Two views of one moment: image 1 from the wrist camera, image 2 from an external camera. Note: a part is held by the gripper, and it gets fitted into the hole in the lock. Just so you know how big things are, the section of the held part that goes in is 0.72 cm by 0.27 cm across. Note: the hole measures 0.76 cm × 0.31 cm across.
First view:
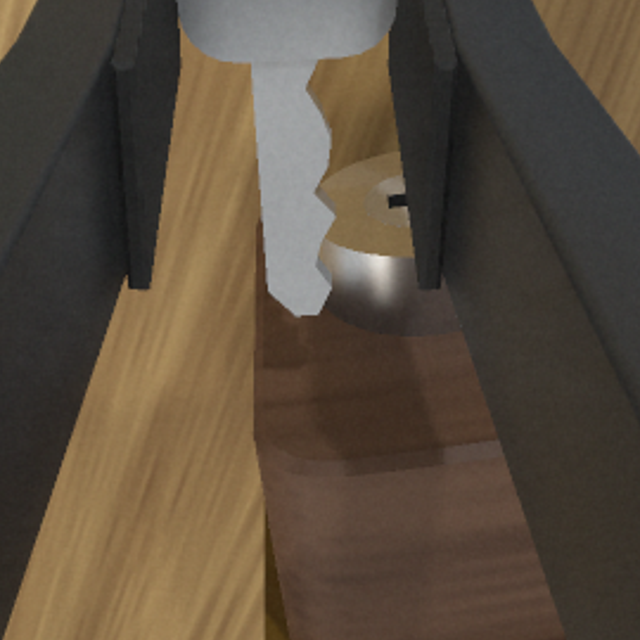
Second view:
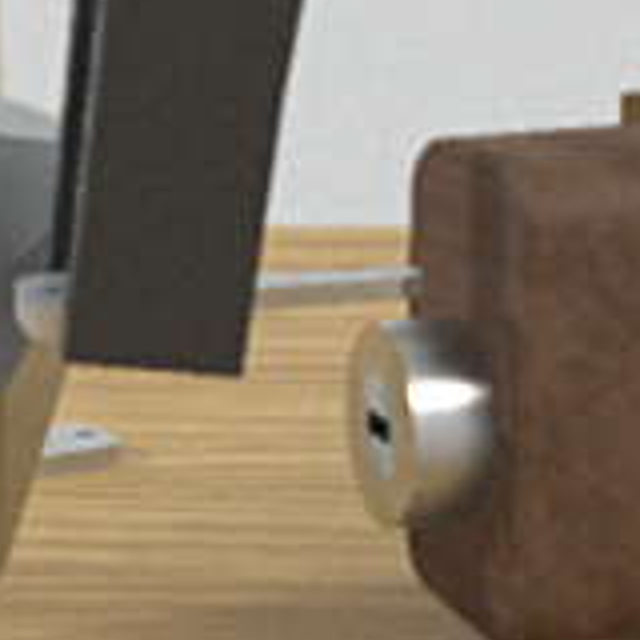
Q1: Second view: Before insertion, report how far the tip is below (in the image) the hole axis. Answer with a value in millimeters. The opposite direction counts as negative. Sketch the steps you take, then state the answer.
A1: Tip at x=418, y=281, hole at x=379, y=426
Gap along the axis ≈ 0.2 mm
Pushed straight in, it lands at x=420, y=280
Its miss has a component of 141.2 px toward the top of the picture
Scale that way ≈ 8.39 px/mm
Offset = 141.2 / 8.39 = 16.8 mm
Answer: -16.8

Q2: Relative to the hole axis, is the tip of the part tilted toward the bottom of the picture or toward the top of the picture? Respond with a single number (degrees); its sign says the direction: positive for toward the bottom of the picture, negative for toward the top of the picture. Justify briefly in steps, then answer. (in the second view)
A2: Tip at x=418, y=281
30 mm back along its center line: x=162, y=299
If it were straight, that would be at x=165, y=302
The difference has a component of 4.5 px toward the top of the picture
At about 8.92 px/mm, that's 4.5 / 8.92 = 0.5 mm
Its rear end leans asin(0.5 / 30) = 1° that way, so its tip points toward the bottom of the picture
Answer: 1

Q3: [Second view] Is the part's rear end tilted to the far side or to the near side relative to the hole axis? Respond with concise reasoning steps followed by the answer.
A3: Tip at x=418, y=281
30 mm back along its center line: x=162, y=299
If it were straight, that would be at x=165, y=302
The difference has a component of 3.8 px to the far side
At about 2.11 px/mm, that's 3.8 / 2.11 = 1.8 mm
Its rear end leans asin(1.8 / 30) = 3° that way, so its tip points to the near side
Answer: Far side

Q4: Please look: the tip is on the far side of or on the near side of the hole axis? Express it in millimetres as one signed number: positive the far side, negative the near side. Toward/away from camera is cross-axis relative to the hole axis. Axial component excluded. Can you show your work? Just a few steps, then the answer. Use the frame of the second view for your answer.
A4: The second view: tip at x=418, y=281, hole at x=379, y=426
The first view: tip at x=306, y=308, hole at x=421, y=198
Let g be the gap along the axis, d the offset away from the second view's camera, and s the offset downward in the second view
s ≈ -16.8 mm
In the second view it looks -5.8 mm out along the axis: 0.95 g + 0.33 d + 0.01 s = -5.8
In the first view it looks -12.1 mm across the axis (right is positive): 0.95 d - 0.3 s = -12.1
Solving: g = 0.3 mm, d = -18.0 mm
Answer: -18.0

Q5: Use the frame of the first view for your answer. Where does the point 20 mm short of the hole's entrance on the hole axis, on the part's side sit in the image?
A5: x=405, y=33

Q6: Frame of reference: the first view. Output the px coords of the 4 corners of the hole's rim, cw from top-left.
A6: x=386, y=196, x=453, y=187, x=456, y=199, x=389, y=208

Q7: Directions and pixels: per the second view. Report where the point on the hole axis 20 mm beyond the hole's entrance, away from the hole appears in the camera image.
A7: x=223, y=441

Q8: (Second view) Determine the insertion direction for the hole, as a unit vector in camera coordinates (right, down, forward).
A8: [0.98, -0.11, 0.17]

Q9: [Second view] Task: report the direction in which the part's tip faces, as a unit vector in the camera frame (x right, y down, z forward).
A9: [0.99, -0.09, 0.11]

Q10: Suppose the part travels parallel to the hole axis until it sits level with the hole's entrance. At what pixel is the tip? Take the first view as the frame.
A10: x=307, y=310

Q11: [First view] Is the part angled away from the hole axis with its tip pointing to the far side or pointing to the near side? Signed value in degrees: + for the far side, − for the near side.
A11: 0
